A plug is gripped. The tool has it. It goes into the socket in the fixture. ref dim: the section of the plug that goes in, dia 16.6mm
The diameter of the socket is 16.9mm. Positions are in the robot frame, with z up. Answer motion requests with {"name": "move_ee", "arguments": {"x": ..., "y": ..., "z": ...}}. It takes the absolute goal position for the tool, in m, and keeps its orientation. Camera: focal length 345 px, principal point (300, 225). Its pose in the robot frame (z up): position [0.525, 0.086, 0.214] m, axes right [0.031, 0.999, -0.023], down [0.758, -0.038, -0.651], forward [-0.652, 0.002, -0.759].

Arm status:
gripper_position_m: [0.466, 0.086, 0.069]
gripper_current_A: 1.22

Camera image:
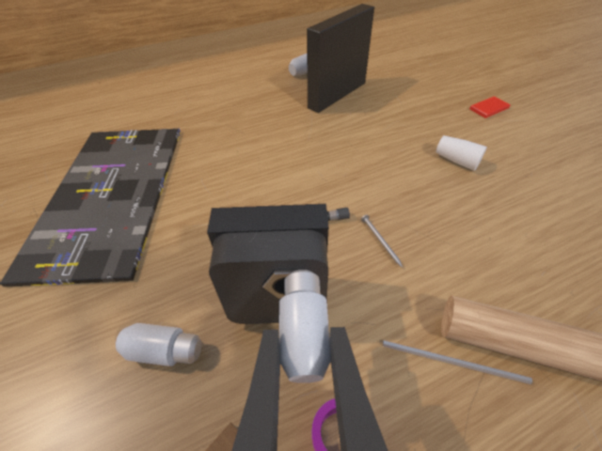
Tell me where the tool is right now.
[0.466, 0.086, 0.069]
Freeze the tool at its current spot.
{"name": "move_ee", "arguments": {"x": 0.466, "y": 0.086, "z": 0.069}}
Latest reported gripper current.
1.22 A
